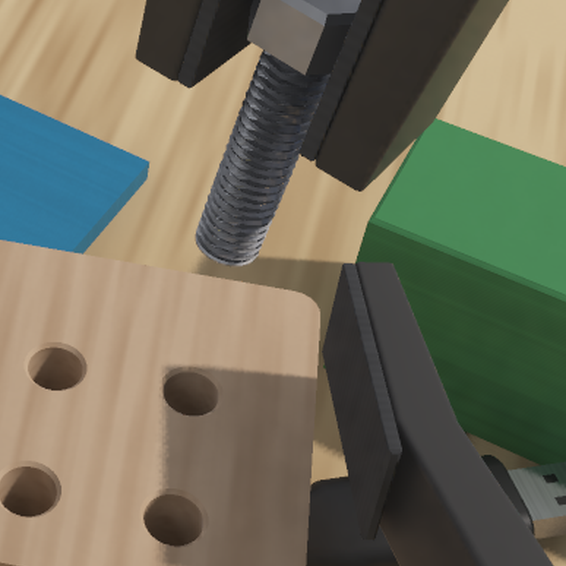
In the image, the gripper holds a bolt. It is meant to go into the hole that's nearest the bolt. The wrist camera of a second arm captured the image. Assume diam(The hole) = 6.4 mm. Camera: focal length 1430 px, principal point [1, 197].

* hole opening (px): [174, 517]
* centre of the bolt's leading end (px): [226, 244]
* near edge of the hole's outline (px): [168, 542]
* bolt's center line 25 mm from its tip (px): [315, 14]
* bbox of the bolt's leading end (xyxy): [194, 222, 257, 268]
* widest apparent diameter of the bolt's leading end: 66 px
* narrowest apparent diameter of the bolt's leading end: 42 px
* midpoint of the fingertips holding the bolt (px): [284, 88]
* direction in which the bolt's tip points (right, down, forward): [-0.17, 0.73, 0.66]
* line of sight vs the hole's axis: 34°
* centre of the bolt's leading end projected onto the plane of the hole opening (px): [173, 489]
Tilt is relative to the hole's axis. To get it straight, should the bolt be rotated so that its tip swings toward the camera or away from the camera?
Away from the camera
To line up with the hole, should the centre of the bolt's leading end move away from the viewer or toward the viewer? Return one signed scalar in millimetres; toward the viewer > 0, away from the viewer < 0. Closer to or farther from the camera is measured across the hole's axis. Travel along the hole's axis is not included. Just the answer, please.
3.4
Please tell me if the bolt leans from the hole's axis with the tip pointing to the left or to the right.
left
